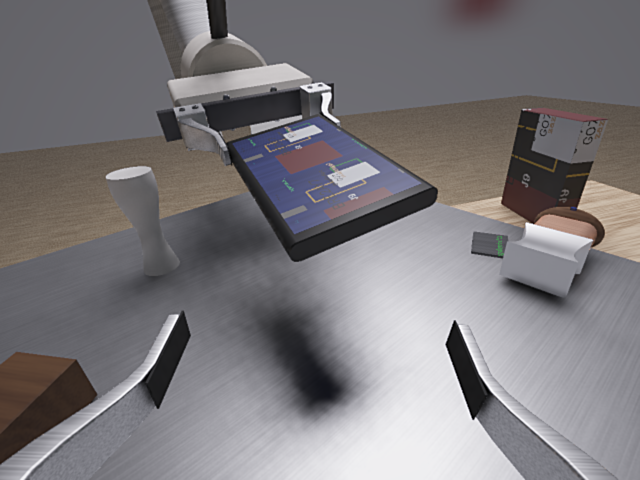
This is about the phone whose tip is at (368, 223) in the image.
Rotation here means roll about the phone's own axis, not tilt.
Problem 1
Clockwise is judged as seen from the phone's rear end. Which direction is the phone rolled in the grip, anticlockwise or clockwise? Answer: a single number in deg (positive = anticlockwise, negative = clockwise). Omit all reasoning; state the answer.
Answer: -5
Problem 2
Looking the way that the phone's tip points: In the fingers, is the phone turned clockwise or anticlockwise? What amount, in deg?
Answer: 5 degrees clockwise
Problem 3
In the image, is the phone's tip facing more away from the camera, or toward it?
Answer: toward
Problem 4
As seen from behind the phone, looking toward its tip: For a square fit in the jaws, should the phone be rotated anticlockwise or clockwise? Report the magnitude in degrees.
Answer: 5 degrees anticlockwise
